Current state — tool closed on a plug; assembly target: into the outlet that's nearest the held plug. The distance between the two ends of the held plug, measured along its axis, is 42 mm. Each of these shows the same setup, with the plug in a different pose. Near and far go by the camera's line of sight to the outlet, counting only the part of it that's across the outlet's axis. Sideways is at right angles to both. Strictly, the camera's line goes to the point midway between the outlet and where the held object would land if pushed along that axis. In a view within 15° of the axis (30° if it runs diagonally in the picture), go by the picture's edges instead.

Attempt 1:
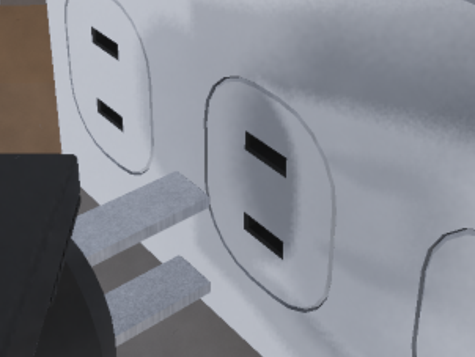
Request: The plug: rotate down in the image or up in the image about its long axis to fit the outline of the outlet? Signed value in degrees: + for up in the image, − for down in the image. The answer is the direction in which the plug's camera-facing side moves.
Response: 0
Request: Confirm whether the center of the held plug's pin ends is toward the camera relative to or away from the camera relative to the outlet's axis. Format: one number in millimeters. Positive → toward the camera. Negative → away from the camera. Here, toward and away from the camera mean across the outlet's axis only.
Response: 0.0
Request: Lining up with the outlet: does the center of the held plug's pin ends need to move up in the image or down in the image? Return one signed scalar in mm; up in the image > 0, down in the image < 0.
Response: 0.0
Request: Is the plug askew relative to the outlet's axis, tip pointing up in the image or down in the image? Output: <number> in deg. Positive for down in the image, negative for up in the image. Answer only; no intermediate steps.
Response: 0
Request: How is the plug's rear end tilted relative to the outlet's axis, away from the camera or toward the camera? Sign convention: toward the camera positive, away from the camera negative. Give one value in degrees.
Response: 0

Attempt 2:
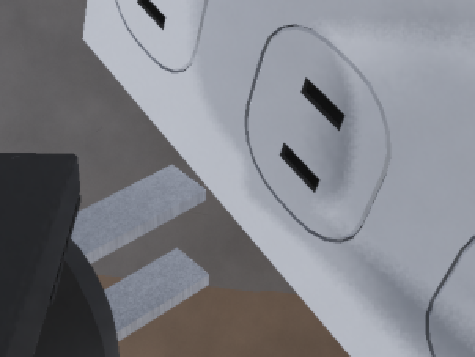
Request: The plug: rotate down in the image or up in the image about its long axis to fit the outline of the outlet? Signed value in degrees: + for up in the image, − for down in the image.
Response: -17
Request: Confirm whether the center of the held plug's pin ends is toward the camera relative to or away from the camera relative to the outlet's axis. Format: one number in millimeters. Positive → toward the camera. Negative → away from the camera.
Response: 0.1
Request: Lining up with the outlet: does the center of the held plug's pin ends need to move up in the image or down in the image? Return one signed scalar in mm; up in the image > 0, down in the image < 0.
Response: 3.2
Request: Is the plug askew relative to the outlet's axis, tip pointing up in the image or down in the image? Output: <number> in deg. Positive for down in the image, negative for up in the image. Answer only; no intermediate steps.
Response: -2
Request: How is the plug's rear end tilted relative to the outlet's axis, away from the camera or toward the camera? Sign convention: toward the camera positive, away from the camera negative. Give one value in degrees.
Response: 0

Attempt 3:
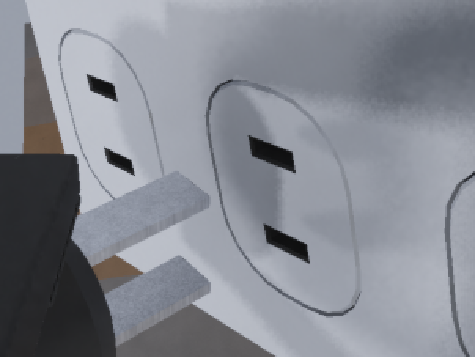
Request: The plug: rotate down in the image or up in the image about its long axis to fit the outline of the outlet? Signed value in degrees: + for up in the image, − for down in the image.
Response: 11
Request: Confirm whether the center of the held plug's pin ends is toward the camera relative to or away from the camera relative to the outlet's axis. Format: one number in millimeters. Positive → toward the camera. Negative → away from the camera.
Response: -3.6
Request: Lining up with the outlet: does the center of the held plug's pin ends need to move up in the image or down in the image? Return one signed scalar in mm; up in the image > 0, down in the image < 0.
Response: -2.2
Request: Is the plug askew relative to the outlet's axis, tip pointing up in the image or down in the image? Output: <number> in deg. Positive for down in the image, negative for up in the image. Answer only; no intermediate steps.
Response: 4

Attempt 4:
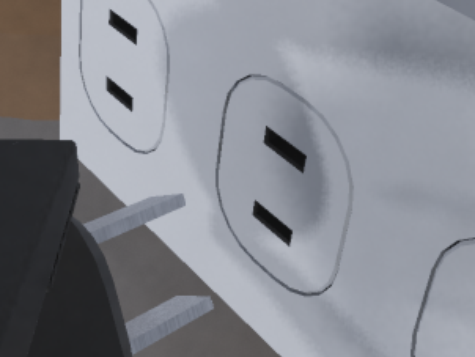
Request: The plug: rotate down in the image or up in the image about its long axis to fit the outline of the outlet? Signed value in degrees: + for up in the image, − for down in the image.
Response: -37
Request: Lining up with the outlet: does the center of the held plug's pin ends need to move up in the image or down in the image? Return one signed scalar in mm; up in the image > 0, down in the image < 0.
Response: 1.7
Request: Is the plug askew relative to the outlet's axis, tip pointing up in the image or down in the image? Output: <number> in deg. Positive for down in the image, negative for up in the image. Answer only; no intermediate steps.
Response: 1
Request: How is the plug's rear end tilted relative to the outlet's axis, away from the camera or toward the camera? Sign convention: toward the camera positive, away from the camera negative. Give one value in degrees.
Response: 8

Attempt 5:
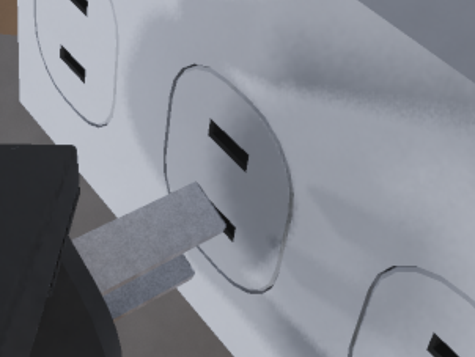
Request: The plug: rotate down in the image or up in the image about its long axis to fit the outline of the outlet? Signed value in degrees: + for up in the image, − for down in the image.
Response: 18
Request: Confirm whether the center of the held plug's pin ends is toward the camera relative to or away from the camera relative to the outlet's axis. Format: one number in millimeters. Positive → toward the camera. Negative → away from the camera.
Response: 3.1
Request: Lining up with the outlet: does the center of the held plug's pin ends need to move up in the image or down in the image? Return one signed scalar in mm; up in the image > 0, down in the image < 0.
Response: 3.9
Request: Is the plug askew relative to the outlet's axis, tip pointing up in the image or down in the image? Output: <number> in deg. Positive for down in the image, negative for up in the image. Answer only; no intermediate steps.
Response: 0
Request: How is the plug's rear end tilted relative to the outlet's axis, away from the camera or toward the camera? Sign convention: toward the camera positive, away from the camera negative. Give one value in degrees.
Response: 0

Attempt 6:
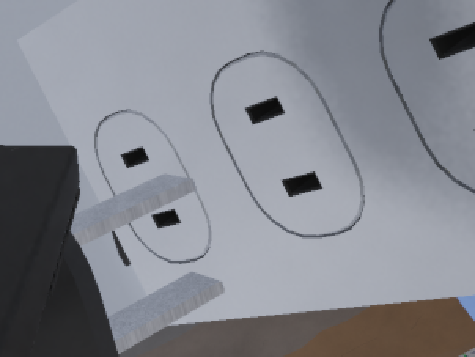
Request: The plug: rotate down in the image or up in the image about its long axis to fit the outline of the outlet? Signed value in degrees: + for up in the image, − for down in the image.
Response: 12
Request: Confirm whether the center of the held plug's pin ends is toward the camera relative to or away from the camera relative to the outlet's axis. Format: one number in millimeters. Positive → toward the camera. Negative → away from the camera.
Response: 12.5
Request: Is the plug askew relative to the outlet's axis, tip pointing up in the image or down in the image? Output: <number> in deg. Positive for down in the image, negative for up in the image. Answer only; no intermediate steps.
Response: 8
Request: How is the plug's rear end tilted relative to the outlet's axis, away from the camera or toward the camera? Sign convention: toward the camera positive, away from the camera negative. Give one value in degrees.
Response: -7

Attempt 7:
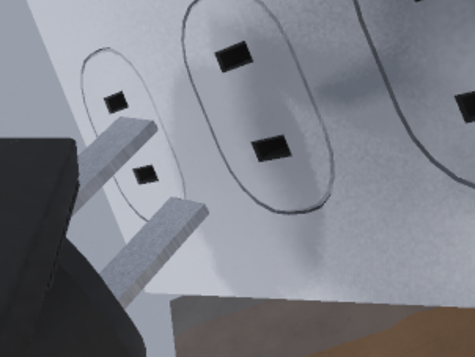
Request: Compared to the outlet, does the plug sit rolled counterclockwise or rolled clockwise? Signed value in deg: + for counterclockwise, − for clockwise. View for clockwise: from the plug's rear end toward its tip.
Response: -16
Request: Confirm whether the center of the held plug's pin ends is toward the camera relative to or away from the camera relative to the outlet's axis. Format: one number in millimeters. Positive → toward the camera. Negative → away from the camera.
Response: 1.2
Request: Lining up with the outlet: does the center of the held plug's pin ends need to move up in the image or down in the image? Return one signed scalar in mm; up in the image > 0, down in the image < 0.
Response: 2.1
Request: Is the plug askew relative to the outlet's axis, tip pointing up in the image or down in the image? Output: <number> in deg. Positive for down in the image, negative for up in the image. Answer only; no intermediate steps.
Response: -19

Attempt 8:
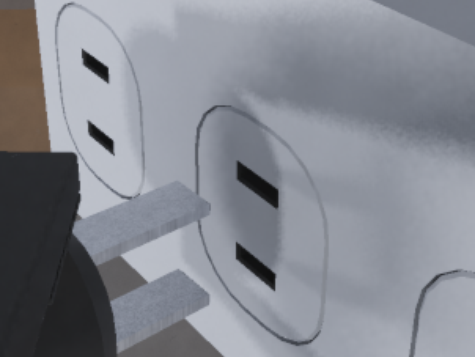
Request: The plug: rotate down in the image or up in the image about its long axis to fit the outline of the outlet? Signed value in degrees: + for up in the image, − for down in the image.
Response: -3
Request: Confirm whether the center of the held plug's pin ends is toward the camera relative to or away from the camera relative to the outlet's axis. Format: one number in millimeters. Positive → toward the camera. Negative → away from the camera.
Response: -1.1
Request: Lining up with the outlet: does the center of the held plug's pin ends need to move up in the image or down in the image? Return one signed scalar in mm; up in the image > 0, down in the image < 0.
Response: -1.8
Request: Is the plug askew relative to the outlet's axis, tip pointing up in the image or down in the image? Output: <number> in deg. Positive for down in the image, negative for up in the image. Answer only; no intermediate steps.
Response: 2
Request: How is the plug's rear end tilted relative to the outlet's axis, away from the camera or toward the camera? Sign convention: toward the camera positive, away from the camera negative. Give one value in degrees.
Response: 3
